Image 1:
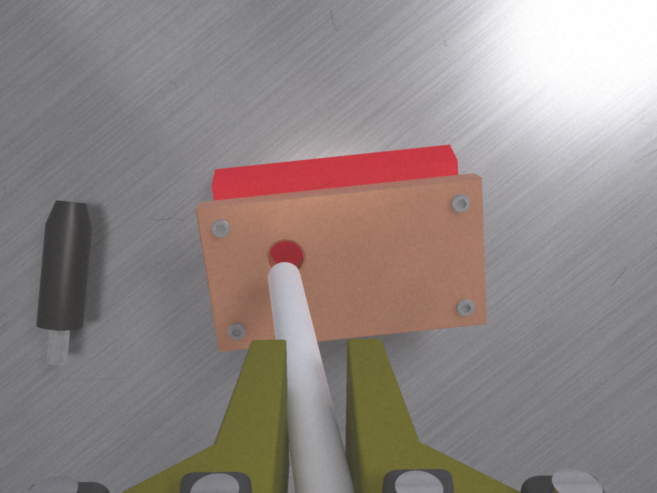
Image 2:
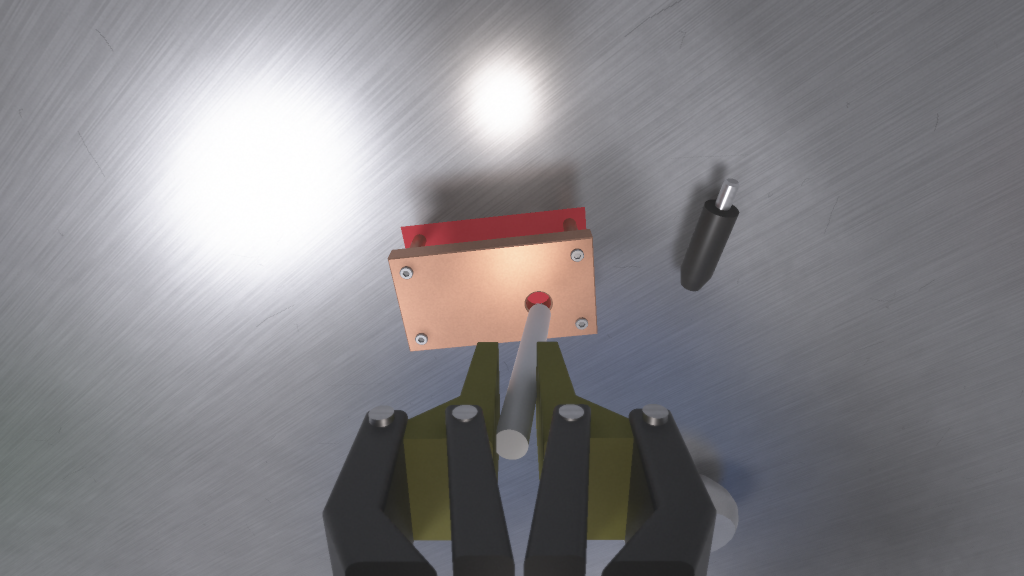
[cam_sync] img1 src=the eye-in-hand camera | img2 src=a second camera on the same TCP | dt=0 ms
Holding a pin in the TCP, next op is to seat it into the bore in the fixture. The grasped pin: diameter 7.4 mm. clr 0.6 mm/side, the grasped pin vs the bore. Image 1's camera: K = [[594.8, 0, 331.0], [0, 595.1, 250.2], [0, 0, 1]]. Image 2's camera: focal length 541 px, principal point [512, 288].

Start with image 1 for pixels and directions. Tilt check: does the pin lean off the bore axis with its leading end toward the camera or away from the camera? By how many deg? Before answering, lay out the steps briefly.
If it were straight, the pin would be seen about 18° from end-on
It's seen about 25° from end-on
Its back end leans 25 - 18 = 7° away from the camera, so its leading end points toward the camera
Final answer: toward, 7 degrees
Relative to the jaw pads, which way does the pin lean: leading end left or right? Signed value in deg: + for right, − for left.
-7
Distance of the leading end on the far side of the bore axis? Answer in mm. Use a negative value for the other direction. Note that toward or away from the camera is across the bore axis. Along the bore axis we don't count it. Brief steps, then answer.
Image 1: leading end at [284, 277], bore at [285, 259]
Image 2: leading end at [539, 314], bore at [538, 303]
Let g be the gap along the axis, d the offset away from image 1's camera, and s the offset to the right in image 1
s ≈ 0.3 mm
In image 1 it looks 4.1 mm out along the axis: 0.28 g + 0.96 d = 4.1
In image 2 it looks 3.5 mm out along the axis: 0.49 g - 0.84 d - 0.23 s = 3.5
Solving: g = 9.7 mm, d = 1.4 mm
Final answer: 1.4
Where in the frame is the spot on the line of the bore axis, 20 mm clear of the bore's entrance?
[281, 285]
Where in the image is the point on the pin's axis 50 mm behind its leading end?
[310, 416]
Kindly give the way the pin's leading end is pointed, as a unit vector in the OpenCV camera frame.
[-0.15, -0.38, 0.91]
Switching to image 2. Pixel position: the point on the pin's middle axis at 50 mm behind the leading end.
[521, 393]
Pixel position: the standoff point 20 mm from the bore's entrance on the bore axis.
[541, 334]
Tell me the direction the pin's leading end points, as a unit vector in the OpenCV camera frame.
[0.13, -0.34, 0.93]
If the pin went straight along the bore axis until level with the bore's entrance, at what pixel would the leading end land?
[538, 300]
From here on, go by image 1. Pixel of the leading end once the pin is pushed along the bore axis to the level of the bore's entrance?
[286, 264]
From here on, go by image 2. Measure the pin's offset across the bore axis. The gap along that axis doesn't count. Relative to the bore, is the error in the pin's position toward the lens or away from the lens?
Toward the lens
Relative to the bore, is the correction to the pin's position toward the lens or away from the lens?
Away from the lens
